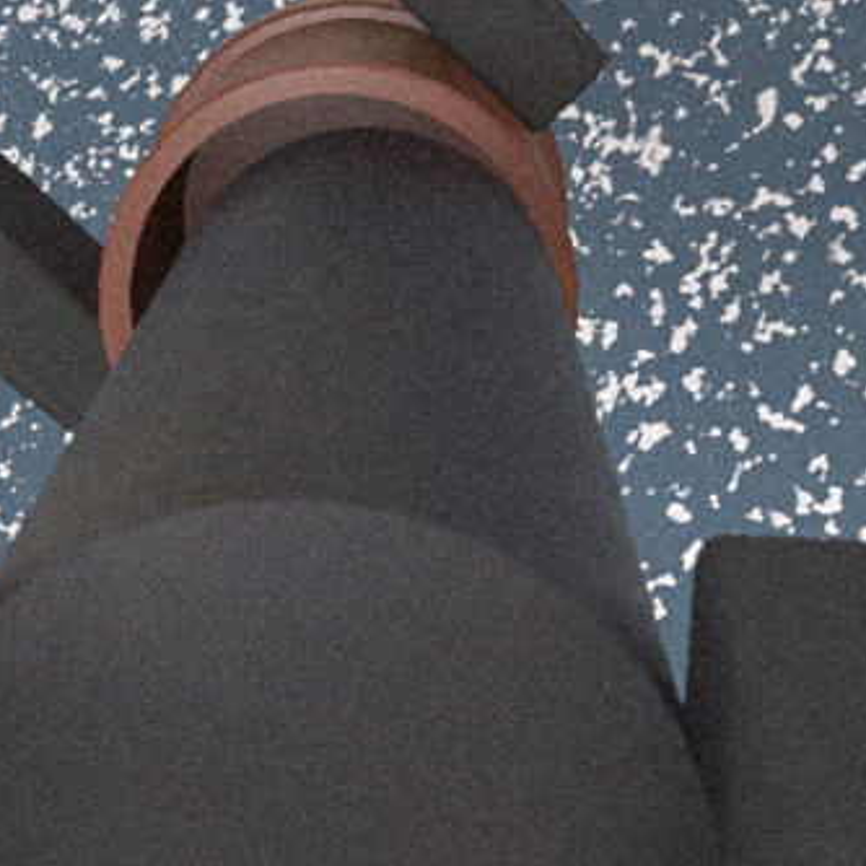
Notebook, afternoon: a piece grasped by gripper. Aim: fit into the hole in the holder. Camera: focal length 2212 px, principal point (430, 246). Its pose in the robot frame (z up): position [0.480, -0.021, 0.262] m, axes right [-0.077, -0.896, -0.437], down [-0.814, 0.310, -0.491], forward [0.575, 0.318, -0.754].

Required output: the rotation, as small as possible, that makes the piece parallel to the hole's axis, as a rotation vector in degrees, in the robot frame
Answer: [0, 0, 0]
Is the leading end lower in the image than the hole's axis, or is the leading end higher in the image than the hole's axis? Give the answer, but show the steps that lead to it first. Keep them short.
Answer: Leading end at (367, 319), hole at (338, 301)
Gap along the axis ≈ 0.5 mm
Pushed straight in, it lands at (367, 317)
Its miss has a component of 16.1 px toward the bottom of the picture
Scale that way ≈ 13.38 px/mm
Offset = 16.1 / 13.38 = 1.2 mm
=> Lower
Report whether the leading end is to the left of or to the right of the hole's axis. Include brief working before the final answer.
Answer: Leading end at (367, 319), hole at (338, 301)
Gap along the axis ≈ 0.5 mm
Pushed straight in, it lands at (367, 317)
Its miss has a component of 28.3 px to the right
Scale that way ≈ 13.69 px/mm
Offset = 28.3 / 13.69 = 2.1 mm
=> Right
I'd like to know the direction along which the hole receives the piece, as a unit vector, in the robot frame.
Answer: [0.72, 0.26, -0.65]
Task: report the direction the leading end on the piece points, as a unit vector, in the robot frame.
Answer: [0.72, 0.26, -0.65]
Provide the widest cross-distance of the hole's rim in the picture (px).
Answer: 418
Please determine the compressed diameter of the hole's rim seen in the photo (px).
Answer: 406
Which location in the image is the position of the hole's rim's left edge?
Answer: (129, 301)
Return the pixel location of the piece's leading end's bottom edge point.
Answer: (368, 505)
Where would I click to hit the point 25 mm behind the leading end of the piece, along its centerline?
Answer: (356, 406)
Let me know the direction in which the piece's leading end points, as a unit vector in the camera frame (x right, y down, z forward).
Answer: [0.00, -0.18, 0.98]
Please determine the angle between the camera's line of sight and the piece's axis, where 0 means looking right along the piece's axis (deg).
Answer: 13
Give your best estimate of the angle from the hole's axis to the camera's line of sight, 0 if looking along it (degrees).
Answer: 12
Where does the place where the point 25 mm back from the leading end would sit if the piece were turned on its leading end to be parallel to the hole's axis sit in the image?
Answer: (356, 406)
